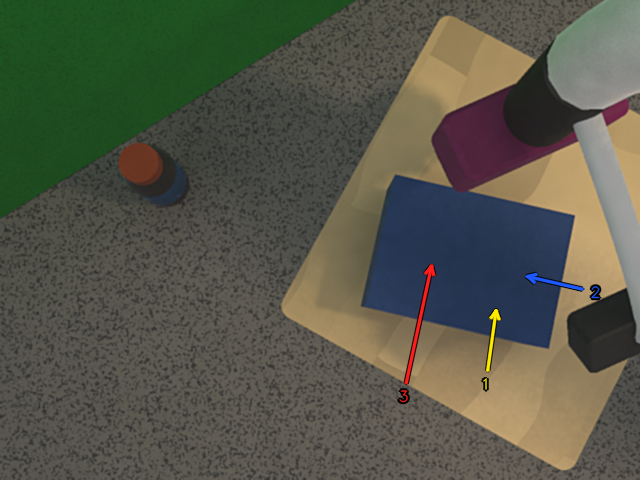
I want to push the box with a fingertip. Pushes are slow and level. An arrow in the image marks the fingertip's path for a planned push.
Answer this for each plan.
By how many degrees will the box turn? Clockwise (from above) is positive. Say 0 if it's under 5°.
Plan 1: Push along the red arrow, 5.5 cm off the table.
24
